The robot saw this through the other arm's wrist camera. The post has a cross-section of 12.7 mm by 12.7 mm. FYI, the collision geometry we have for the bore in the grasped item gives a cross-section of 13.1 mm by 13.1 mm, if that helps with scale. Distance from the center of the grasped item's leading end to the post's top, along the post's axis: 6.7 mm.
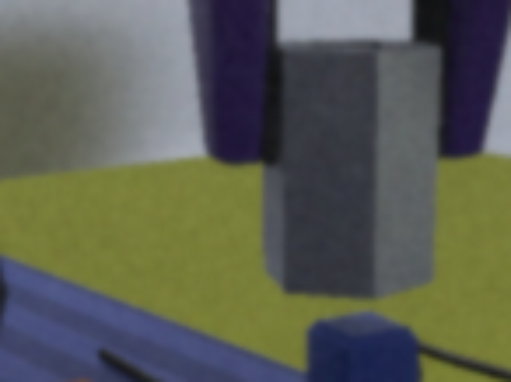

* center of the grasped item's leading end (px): (346, 276)
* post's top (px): (362, 323)
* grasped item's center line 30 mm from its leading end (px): (349, 73)
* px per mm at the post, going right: 6.7
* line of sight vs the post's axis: 73 deg
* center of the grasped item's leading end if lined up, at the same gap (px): (363, 280)
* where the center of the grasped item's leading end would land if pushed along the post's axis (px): (346, 319)

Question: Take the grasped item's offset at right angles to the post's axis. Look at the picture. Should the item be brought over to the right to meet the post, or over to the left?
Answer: right

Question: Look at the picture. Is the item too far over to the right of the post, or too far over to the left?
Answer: left

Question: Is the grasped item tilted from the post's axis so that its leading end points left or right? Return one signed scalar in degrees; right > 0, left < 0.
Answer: 0

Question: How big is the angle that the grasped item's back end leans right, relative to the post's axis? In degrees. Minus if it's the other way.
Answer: 0

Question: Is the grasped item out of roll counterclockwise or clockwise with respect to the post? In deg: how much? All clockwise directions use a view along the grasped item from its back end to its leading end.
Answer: clockwise, 16 deg
